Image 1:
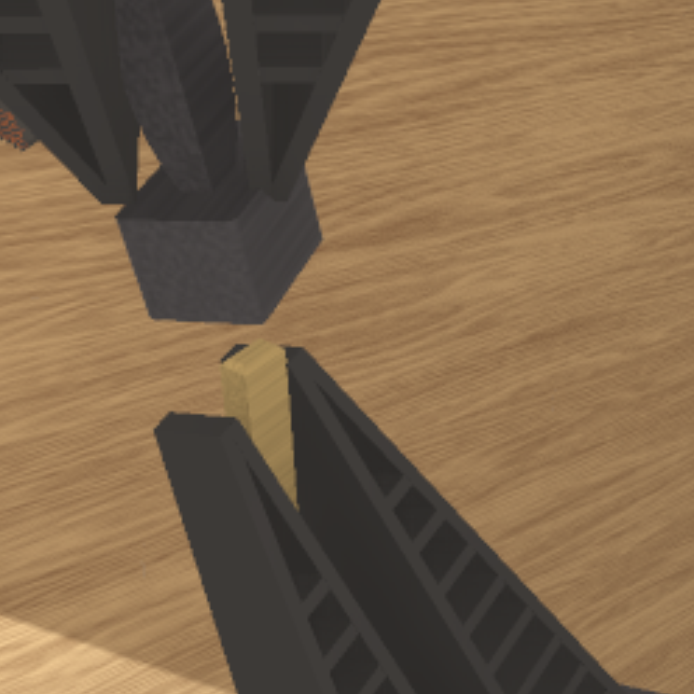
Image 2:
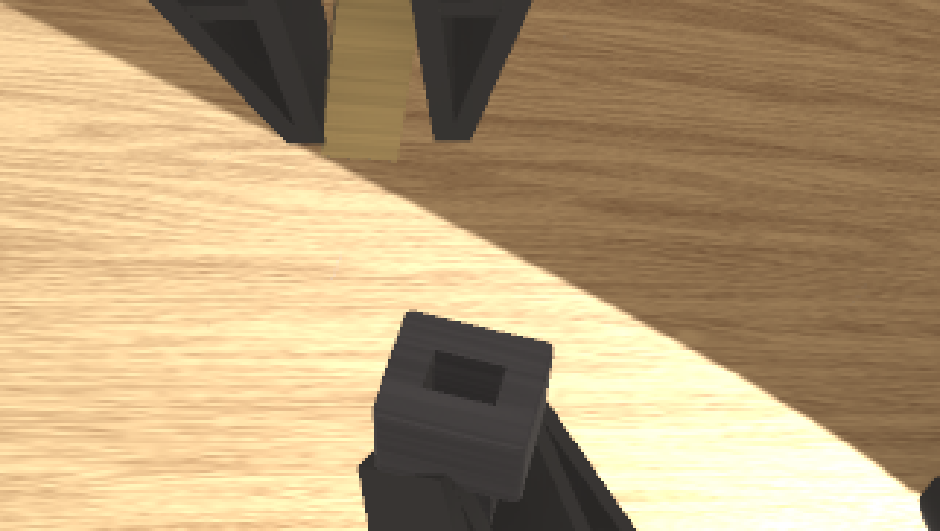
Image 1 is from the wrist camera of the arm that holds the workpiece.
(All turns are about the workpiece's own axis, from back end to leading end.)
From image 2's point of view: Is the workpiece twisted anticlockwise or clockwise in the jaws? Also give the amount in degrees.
Anticlockwise, 22 degrees
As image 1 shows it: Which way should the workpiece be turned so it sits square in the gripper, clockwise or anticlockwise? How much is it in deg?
Anticlockwise, 22 degrees
